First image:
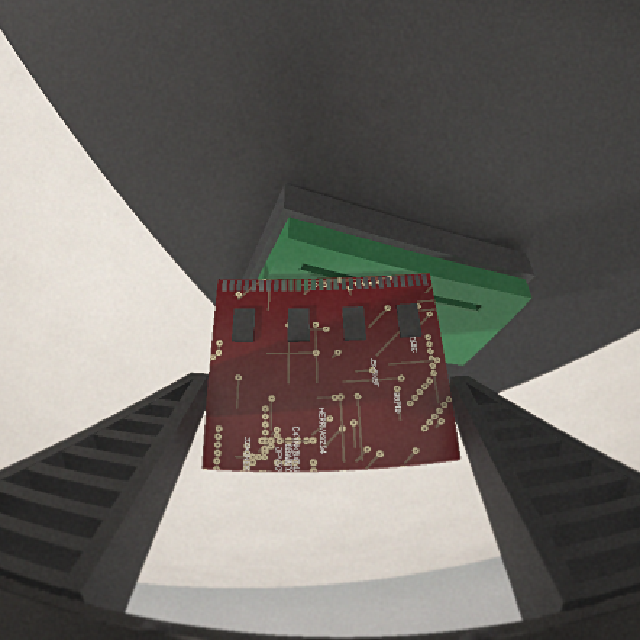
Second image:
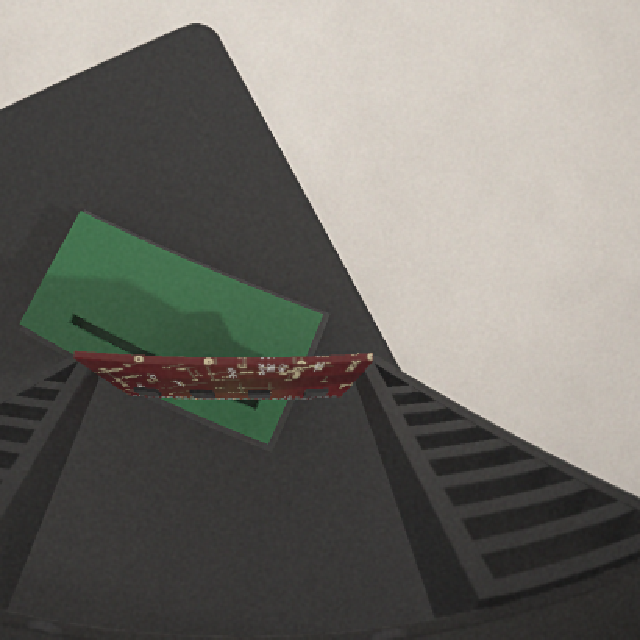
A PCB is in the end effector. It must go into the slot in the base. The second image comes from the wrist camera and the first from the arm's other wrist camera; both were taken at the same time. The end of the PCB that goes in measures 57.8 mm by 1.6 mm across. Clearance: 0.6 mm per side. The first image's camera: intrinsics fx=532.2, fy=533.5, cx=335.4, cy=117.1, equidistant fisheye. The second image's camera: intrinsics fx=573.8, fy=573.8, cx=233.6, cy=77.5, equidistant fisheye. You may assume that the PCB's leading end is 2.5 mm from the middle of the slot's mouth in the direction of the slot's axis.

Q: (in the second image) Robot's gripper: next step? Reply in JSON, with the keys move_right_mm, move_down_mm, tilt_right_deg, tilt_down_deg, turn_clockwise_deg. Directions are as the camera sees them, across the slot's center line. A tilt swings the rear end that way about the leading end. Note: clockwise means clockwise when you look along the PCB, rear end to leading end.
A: {"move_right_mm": -21.0, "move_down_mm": -9.7, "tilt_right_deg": 1, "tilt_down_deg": 7, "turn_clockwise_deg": 23}
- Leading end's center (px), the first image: (324, 279)
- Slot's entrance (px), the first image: (397, 291)
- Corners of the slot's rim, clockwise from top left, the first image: (303, 264), (482, 306), (477, 311), (300, 270)
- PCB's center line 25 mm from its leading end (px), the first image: (327, 363)
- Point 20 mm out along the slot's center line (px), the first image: (405, 349)
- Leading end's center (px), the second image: (234, 397)
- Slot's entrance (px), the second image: (160, 362)
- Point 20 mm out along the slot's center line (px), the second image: (147, 357)
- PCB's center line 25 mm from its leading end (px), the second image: (229, 383)
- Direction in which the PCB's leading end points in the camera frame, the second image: [0.05, 0.64, 0.77]
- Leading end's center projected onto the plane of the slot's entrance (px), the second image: (234, 397)
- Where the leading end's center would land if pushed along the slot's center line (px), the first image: (324, 272)
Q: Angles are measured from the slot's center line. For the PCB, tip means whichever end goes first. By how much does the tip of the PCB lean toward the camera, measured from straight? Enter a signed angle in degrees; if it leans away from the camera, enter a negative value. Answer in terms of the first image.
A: 8°
